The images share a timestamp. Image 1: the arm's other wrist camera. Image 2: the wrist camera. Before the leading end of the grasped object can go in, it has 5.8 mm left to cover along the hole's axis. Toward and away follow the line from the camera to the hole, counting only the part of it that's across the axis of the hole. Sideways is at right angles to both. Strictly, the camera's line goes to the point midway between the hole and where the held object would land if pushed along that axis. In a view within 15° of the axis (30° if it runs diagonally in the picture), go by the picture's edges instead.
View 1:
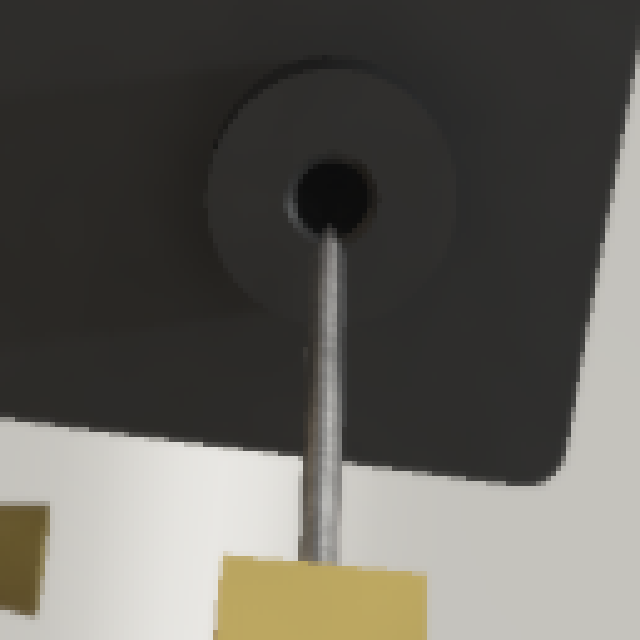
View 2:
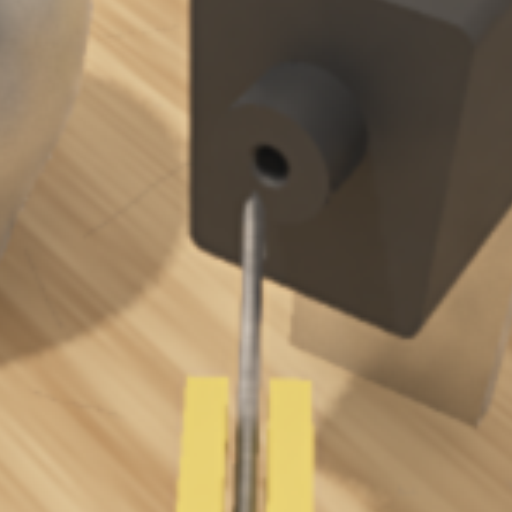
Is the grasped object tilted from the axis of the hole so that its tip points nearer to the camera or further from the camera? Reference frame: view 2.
Further

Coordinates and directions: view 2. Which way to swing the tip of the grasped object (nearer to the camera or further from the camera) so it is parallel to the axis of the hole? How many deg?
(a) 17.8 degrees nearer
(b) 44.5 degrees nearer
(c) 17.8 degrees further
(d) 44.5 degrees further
a
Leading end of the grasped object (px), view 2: (255, 192)
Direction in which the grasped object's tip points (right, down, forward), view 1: [0.04, -0.79, 0.61]
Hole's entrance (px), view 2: (269, 165)
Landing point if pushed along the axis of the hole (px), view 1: (328, 216)
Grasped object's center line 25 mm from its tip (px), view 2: (251, 316)
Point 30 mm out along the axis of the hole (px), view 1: (340, 263)

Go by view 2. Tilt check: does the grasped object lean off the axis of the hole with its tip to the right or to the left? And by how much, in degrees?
23.8 degrees left

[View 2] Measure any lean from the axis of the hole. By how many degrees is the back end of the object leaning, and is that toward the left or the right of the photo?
23.8°, toward the right.
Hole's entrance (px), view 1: (331, 200)
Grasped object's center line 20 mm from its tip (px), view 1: (323, 411)
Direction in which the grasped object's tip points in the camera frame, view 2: [0.04, -0.79, 0.61]
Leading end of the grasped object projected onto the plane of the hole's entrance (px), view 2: (276, 169)

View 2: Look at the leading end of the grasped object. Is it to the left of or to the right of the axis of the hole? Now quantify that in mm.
1.1 mm right

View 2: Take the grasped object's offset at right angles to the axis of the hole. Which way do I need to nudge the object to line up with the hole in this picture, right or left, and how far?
Left, 1.1 mm
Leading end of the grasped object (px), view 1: (329, 227)
